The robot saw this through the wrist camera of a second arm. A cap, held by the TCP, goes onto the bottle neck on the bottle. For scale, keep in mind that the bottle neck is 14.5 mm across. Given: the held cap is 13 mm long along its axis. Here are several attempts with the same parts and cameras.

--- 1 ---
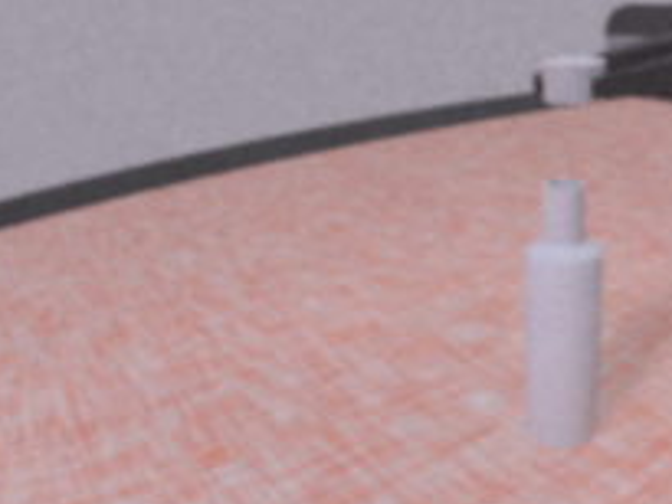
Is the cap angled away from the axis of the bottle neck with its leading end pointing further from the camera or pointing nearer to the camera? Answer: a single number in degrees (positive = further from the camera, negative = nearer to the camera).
2.0
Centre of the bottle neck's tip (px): x=563, y=184

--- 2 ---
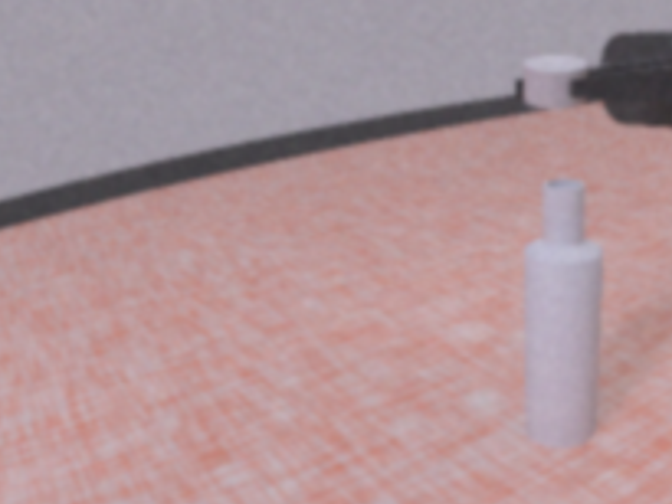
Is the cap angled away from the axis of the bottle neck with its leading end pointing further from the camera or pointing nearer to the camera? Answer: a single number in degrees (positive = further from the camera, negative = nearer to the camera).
9.4
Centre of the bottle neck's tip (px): x=563, y=184

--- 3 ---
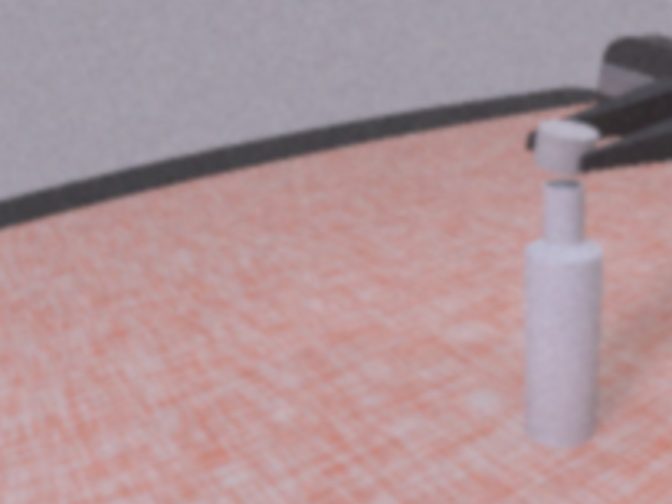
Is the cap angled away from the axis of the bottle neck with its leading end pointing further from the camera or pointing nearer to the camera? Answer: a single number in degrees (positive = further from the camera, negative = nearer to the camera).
5.7
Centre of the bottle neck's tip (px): x=563, y=184

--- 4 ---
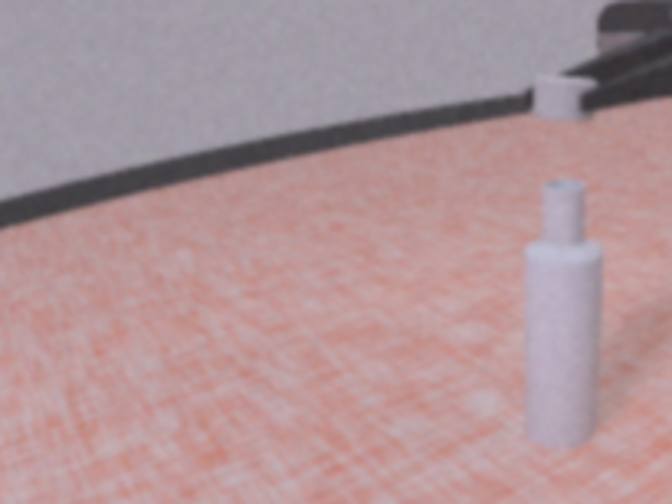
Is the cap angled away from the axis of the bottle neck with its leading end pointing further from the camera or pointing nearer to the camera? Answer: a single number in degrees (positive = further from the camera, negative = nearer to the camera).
-3.7
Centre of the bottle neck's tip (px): x=563, y=184

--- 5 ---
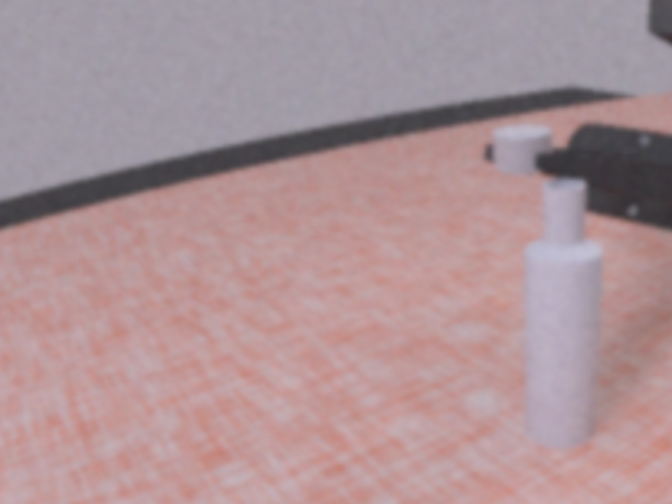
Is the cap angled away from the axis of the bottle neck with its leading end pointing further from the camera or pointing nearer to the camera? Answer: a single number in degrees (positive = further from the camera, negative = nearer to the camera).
2.0
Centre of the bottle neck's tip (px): x=563, y=184

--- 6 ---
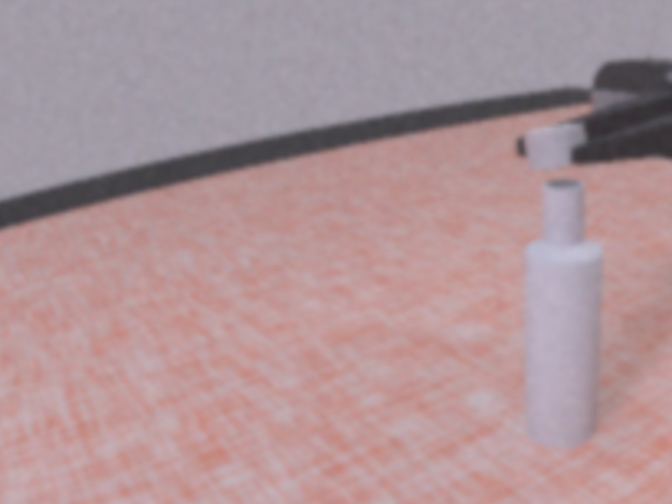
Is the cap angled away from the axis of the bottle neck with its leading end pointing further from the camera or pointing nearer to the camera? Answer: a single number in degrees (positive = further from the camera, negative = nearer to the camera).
-7.8
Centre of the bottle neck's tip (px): x=563, y=184
